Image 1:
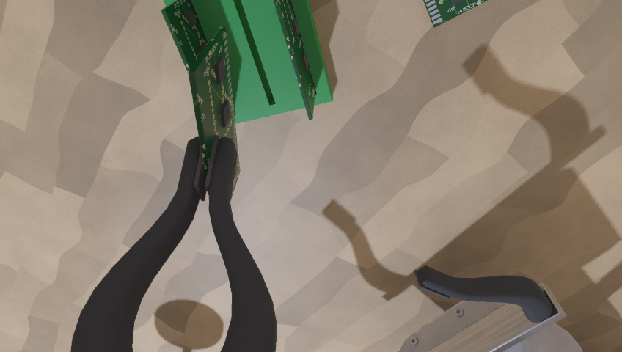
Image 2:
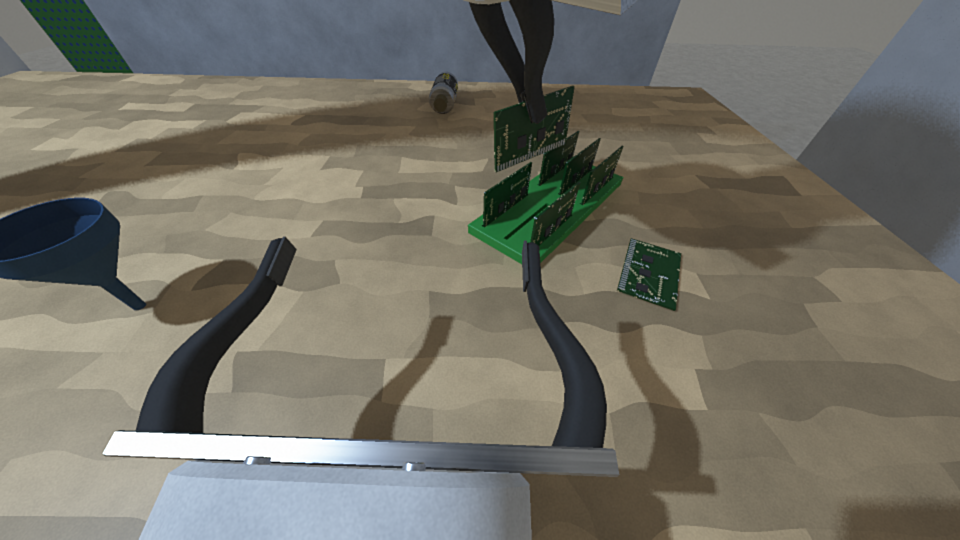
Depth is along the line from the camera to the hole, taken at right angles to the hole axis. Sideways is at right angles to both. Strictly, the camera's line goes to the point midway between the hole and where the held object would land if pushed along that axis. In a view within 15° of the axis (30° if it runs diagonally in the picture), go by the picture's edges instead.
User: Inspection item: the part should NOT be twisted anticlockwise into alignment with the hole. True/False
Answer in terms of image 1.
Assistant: False
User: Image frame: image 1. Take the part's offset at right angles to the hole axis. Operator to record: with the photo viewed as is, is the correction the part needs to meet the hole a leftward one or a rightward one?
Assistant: Leftward
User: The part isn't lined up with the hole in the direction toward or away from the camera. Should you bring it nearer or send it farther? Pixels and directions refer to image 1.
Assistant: Nearer
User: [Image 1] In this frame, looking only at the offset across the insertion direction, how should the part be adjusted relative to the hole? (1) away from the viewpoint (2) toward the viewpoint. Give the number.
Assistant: 2
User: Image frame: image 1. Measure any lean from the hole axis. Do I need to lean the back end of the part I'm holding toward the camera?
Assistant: Yes.
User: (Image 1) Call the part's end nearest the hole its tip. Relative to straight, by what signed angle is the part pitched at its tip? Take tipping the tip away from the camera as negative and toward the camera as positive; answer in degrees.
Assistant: +4°
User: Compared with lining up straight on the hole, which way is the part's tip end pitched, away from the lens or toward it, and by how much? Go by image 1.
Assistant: Toward the lens, 4°
